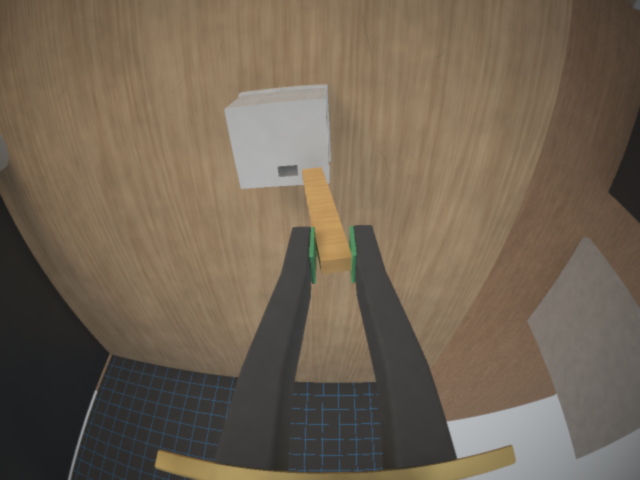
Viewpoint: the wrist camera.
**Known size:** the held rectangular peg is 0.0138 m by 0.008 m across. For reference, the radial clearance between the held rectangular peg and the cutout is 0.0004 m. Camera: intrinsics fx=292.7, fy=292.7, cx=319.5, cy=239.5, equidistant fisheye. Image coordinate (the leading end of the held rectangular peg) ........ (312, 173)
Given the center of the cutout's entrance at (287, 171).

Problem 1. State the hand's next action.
Swing the held rectangular peg's back end 8° to the left and 3° further from the camera, pivoting on its tip. Move the held rectangular peg 17.2 mm to the left and 5.9 mm further from the camera. Then guide it straight in.

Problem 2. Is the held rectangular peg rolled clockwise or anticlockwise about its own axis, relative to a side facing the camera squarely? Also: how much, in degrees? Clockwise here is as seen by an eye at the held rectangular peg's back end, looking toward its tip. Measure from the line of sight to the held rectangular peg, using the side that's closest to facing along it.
clockwise, 10°

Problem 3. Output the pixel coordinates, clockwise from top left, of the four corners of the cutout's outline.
(277, 166), (297, 165), (298, 175), (278, 177)

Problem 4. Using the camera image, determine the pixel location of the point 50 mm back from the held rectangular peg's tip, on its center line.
(322, 212)

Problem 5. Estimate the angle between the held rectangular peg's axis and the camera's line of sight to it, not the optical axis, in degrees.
26°

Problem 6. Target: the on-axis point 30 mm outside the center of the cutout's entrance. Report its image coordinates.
(282, 191)

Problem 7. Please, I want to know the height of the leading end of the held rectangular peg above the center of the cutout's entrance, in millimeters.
9.0 mm

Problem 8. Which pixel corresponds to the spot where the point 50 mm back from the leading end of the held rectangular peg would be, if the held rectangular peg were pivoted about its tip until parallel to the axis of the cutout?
(308, 214)

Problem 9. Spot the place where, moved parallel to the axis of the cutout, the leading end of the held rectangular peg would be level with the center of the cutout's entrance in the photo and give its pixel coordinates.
(312, 167)
